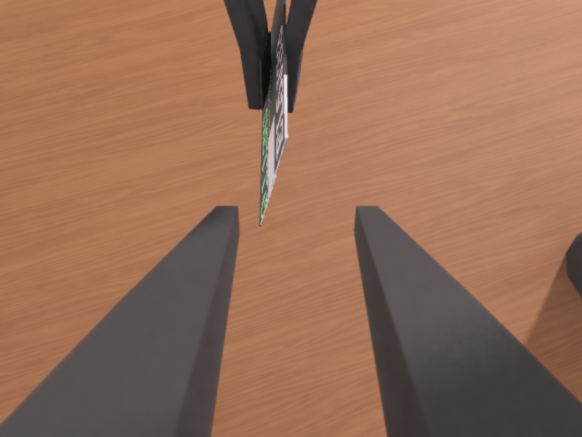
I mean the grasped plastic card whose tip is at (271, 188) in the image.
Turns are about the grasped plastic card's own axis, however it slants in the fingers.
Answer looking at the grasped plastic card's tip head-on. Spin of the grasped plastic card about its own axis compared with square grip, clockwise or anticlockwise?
Clockwise
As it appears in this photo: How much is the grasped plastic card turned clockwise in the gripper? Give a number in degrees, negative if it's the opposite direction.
11.4
